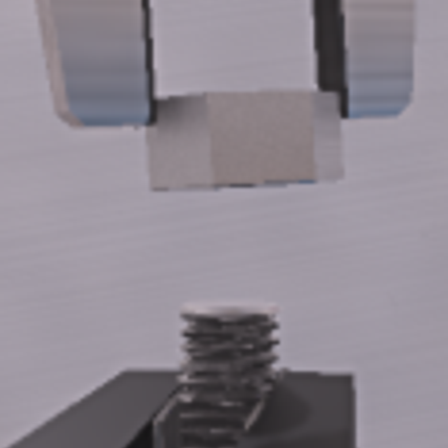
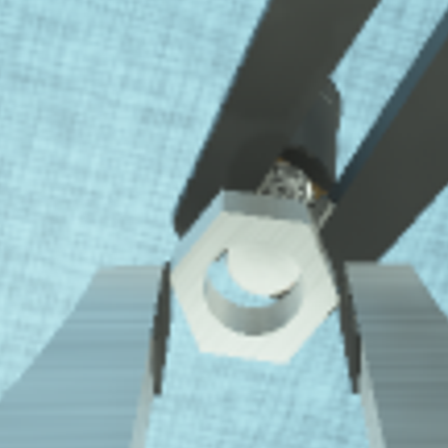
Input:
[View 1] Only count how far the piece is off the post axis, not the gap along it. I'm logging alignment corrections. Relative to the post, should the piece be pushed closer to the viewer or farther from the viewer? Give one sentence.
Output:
It should be pushed farther from the viewer.

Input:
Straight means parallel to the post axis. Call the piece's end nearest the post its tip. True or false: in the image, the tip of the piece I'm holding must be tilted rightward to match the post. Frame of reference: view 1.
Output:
False

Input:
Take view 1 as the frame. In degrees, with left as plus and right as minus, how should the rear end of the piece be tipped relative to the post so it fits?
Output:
-5°

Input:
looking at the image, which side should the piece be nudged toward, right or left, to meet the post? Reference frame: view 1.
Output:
left

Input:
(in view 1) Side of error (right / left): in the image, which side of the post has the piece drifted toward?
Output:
Right
